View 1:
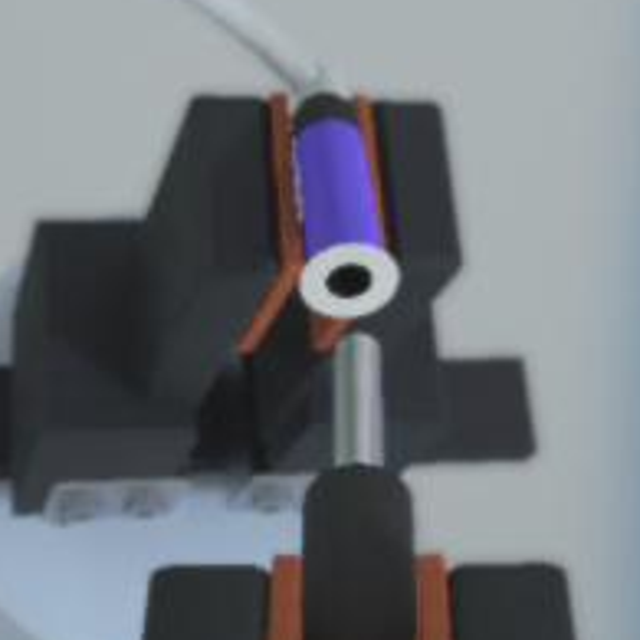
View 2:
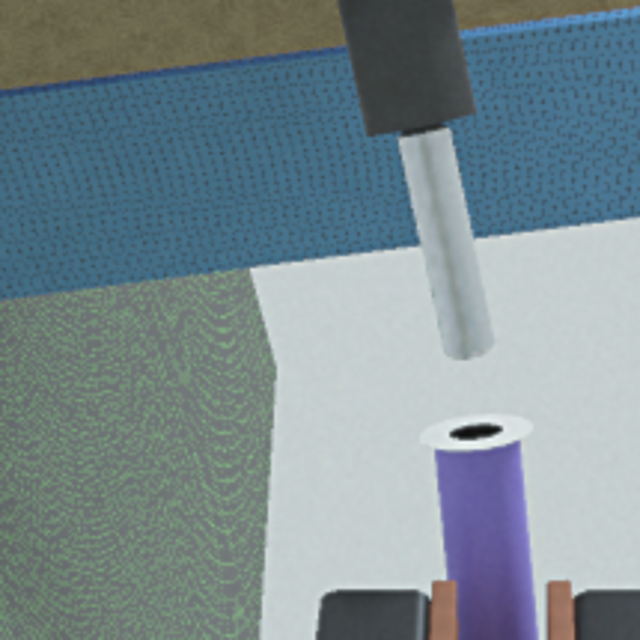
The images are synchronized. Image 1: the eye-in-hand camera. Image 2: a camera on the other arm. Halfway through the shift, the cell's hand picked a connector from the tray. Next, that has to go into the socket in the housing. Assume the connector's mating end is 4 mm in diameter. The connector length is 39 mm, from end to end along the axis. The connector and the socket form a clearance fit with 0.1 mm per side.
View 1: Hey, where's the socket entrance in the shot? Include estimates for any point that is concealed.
(349, 280)
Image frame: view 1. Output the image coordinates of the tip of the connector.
(357, 346)
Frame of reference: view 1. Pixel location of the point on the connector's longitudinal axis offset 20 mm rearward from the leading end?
(358, 523)
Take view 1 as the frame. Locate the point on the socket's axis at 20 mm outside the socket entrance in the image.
(376, 454)
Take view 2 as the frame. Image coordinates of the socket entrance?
(476, 432)
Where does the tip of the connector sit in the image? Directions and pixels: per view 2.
(471, 355)
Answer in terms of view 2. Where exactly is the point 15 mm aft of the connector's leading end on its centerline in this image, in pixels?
(430, 163)
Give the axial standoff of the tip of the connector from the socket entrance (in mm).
6.5
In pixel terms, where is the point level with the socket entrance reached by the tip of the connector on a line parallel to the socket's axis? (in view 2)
(479, 438)
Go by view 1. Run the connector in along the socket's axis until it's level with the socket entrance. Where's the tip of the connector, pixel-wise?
(349, 294)
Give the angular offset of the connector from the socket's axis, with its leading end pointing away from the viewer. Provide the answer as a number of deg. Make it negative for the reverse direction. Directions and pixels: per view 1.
4.8
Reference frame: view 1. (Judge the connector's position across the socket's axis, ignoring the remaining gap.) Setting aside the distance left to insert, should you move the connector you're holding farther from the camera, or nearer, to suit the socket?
Nearer
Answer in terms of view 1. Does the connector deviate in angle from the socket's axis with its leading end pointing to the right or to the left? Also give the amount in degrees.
5.6° right
